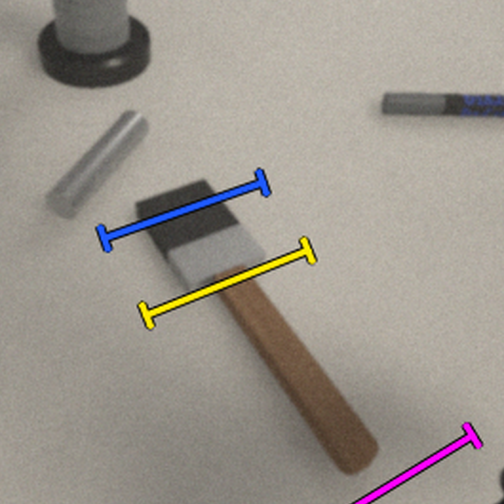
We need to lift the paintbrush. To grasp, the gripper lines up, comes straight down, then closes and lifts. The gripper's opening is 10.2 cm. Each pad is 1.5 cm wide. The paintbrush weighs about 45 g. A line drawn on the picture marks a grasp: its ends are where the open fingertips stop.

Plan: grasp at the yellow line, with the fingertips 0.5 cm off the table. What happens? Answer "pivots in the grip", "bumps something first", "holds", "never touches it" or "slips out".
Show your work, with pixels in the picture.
Open fingertips: (146, 315) and (308, 250)
Way in: clear.
The fingers overlap it by 0.8 cm from their tips.
Width at the pads: 4.6 cm
Once gripped, the pads press on it head-on.
Weight: about 45 g
Center of mass: (231, 280), 0.3 cm horizontally from the middle of where it's gripped
The pads can hold that.
Answer: holds
